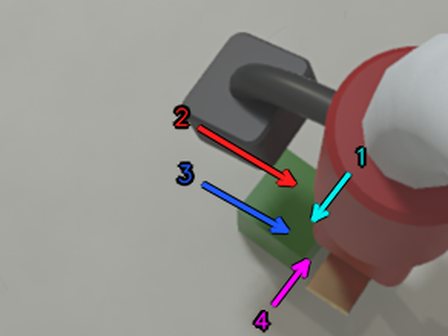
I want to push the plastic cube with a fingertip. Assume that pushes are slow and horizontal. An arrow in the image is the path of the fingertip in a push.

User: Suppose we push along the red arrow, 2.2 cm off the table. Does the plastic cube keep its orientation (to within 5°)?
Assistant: No.
